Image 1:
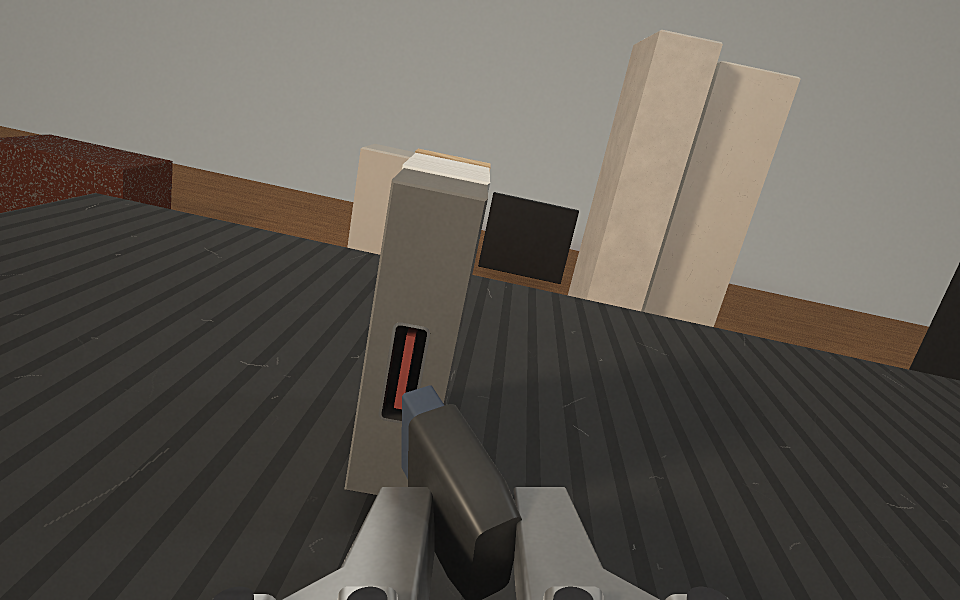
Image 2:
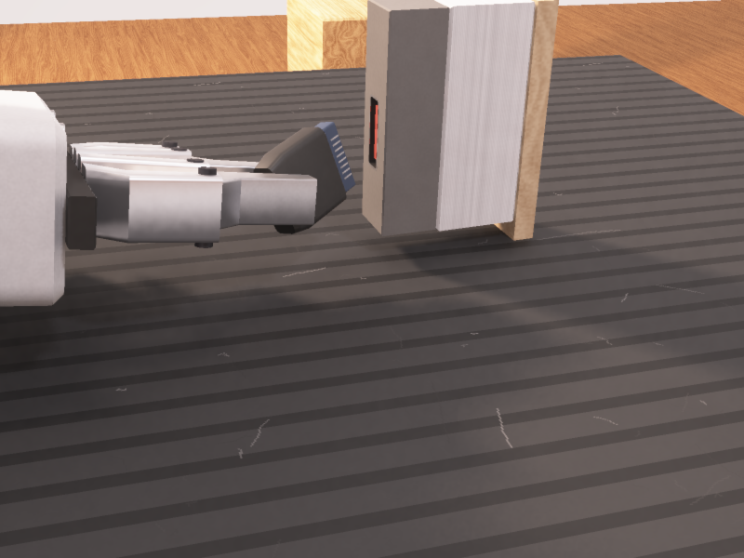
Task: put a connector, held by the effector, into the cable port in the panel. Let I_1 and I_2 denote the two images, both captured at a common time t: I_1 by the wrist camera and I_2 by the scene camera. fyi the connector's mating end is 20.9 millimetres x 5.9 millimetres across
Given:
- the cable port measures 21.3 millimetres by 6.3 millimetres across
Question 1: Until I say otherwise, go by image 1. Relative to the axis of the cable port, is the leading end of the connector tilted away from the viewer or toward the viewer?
toward
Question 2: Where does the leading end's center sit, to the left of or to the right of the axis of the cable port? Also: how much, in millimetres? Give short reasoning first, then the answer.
Leading end at (415, 427), cable port at (403, 374)
Gap along the axis ≈ 12.8 mm
Pushed straight in, it lands at (422, 395)
Its miss has a component of 23.1 px to the right
Scale that way ≈ 4.88 px/mm
Offset = 23.1 / 4.88 = 4.7 mm
Answer: right, 4.7 mm
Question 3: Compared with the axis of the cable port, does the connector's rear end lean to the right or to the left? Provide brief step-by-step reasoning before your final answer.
Leading end at (415, 427)
20 mm back along its center line: (464, 513)
If it were straight, that would be at (402, 494)
The difference has a component of 67.5 px to the right
At about 6.21 px/mm, that's 67.5 / 6.21 = 10.9 mm
Its rear end leans asin(10.9 / 20) = 33° that way, so its leading end points to the left
Answer: right
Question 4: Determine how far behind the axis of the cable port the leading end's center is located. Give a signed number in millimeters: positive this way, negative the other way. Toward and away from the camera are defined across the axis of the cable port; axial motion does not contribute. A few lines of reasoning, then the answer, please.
Image 1: leading end at (415, 427), cable port at (403, 374)
Image 2: leading end at (338, 153), cable port at (373, 132)
Let g be the gap along the axis, d the offset away from image 1's camera, and s the offset to the right in image 1
s ≈ 4.7 mm
In image 1 it looks 8.9 mm out along the axis: 0.45 g + 0.89 d - 0.04 s = 8.9
In image 2 it looks 11.0 mm out along the axis: 0.94 g + 0.13 d - 0.32 s = 11.0
Solving: g = 12.8 mm, d = 3.7 mm
Answer: +3.7
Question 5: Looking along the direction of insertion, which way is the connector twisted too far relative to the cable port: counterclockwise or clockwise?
counterclockwise
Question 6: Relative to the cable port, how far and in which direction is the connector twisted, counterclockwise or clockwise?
It's twisted 11° counterclockwise.
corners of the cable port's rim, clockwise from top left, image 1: (396, 324), (427, 330), (410, 422), (380, 417)
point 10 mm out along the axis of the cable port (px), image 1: (397, 398)
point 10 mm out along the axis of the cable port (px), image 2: (342, 135)
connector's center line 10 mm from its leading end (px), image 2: (317, 169)
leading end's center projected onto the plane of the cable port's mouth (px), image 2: (378, 149)
